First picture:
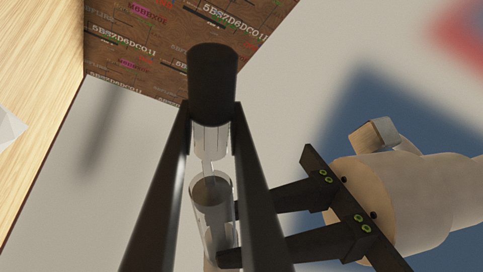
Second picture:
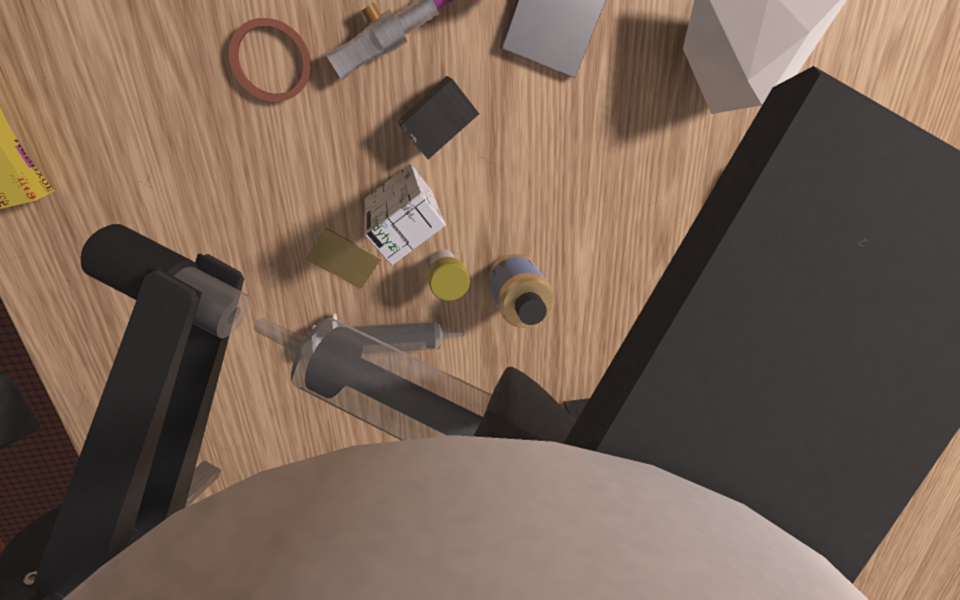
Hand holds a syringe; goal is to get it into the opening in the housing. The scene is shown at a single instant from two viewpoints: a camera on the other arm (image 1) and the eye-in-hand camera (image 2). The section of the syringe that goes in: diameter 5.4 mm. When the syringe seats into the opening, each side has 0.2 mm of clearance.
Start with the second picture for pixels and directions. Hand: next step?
Swing the syringe's tail end 8° to the far side, pivoting on its tip. Move the syringe 1.1 mm toward the bottom of the picture and 1.5 mm to the near side. Then push it straight in.
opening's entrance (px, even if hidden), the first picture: (210, 149)
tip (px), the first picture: (206, 161)
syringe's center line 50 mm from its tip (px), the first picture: (215, 218)
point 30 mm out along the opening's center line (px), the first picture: (209, 194)
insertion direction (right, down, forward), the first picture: [0.08, -0.77, -0.63]
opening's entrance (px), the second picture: (234, 316)
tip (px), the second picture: (258, 324)
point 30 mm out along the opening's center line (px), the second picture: (325, 363)
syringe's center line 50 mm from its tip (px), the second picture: (408, 398)
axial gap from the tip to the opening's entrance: 6.9 mm
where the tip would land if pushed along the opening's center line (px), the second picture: (238, 313)
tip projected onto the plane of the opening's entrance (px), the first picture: (206, 149)

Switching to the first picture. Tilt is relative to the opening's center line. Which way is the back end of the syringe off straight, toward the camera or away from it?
Away from the camera, by 5°.
